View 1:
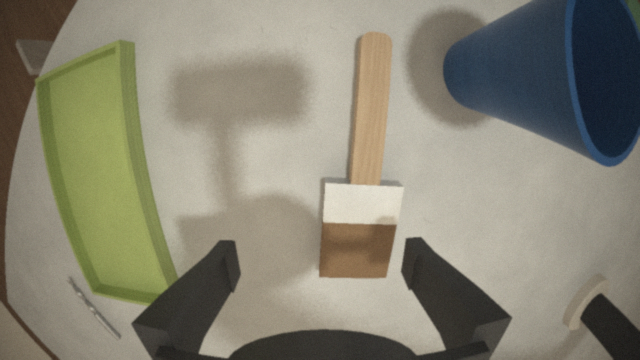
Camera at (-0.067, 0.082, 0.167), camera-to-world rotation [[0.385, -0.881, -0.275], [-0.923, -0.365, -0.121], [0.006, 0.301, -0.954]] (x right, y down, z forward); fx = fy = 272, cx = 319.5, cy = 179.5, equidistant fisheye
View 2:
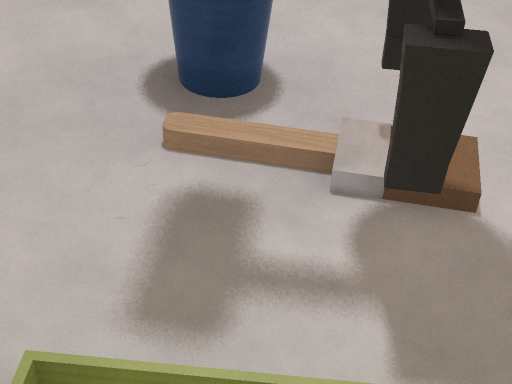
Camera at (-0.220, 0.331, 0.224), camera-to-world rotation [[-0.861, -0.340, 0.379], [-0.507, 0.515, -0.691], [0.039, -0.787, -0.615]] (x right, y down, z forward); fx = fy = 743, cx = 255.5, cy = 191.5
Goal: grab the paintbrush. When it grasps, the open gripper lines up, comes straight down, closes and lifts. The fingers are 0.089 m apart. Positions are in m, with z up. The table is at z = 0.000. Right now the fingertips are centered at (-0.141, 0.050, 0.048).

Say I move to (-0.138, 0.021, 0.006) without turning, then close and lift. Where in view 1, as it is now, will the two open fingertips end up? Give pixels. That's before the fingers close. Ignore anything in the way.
(294, 234) and (421, 230)

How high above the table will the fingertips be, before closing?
0.006 m

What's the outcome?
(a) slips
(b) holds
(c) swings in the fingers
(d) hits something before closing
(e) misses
b
